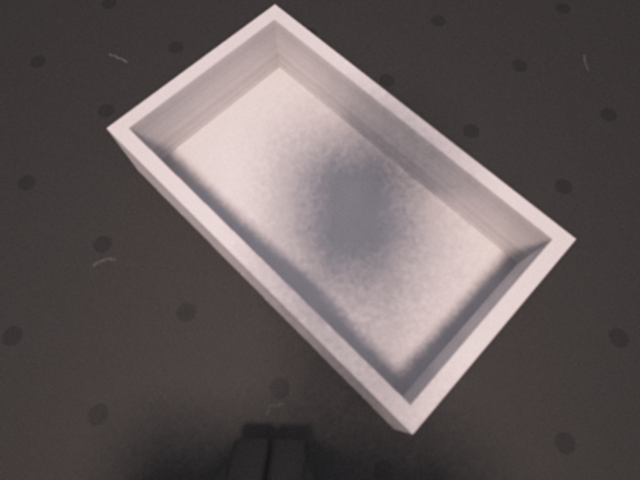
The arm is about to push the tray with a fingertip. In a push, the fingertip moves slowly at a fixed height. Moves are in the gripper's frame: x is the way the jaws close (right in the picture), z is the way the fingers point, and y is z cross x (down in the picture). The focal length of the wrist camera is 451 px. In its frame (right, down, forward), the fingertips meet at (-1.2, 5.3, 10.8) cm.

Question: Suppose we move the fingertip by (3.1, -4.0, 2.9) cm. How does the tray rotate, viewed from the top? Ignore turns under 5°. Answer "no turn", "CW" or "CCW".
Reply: CCW

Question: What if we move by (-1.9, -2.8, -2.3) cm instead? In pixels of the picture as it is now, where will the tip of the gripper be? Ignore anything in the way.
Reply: (147, 425)
